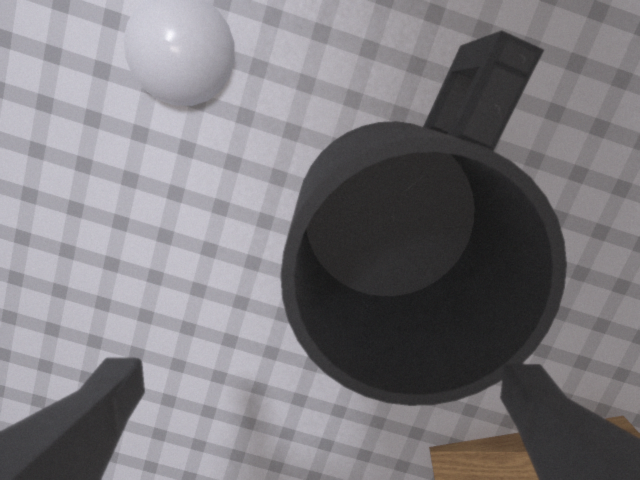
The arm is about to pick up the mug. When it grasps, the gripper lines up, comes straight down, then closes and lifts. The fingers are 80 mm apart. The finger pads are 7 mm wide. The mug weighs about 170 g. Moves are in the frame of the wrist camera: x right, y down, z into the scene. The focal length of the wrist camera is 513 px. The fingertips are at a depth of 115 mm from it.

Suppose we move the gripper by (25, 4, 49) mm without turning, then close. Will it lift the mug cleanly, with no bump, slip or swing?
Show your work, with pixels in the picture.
Open fingertips: (274, 348) and (524, 351)
Their height above the table: 50 mm
Way in: clear.
The fingers overlap it by 25 mm from their tips.
They meet a corner or a slope.
That's too steep for friction to hold.
Answer: No
